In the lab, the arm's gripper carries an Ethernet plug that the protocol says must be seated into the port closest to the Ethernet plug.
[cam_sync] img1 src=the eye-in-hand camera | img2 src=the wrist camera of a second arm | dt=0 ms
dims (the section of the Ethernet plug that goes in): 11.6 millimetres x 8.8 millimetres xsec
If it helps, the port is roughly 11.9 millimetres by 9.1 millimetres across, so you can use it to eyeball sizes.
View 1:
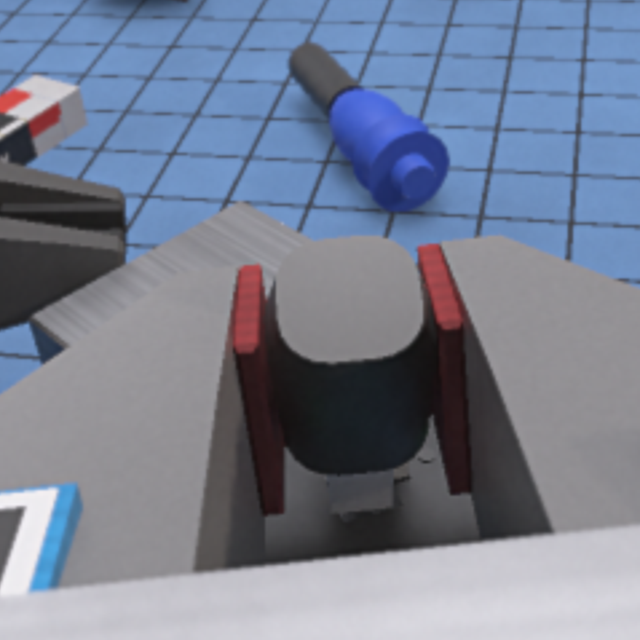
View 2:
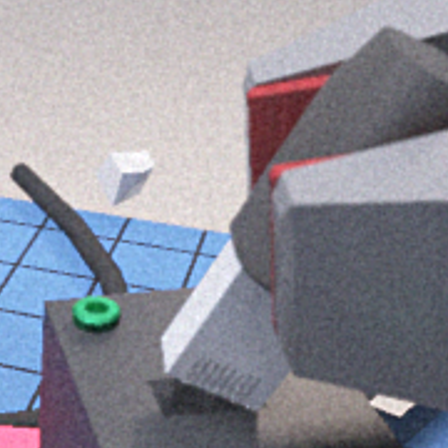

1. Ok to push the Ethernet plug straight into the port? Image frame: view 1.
No. Tilt the Ethernet plug's top 24° away from the camera, pivoting on its tip. Turn it 13° counterclockwise, as seen from its top. Then slide it straight in.
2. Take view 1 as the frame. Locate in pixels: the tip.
(355, 460)
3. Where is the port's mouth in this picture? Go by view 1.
(356, 476)
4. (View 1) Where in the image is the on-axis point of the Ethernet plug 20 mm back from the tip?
(352, 388)
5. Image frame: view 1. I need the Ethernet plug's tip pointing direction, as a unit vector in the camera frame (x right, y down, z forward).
[0.04, 0.43, 0.90]
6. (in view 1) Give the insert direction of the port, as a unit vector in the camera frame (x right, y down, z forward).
[0.07, 0.76, 0.65]
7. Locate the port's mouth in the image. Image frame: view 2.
(206, 393)
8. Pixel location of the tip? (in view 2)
(208, 375)
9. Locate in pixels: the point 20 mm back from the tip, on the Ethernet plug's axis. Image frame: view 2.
(316, 231)
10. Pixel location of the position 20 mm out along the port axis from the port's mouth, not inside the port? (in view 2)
(233, 234)
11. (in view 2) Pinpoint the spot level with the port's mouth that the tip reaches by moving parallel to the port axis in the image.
(205, 392)
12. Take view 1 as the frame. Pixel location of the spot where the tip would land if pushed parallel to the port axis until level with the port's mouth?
(357, 475)
